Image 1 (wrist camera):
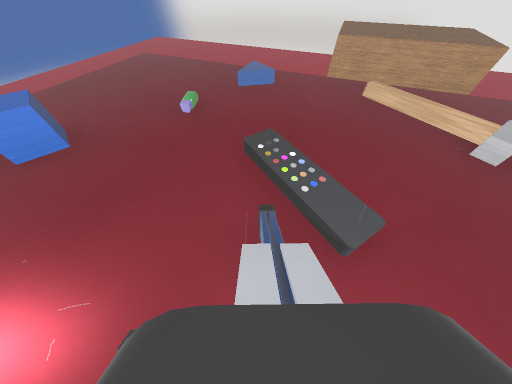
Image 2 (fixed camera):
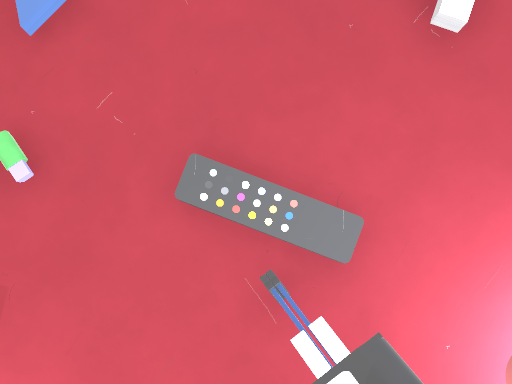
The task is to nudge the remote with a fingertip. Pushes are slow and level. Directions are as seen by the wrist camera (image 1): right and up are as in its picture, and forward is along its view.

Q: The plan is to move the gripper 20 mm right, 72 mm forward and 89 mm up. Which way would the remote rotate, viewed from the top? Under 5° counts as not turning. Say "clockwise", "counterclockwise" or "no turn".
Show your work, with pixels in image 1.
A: The push goes from (265, 218) to (278, 141).
In image 1, it goes mostly up.
The center of mass is at (298, 177).
The push's line passes left of the center of mass.
Pushing up, left of the center of mass, turns it clockwise.
Answer: clockwise
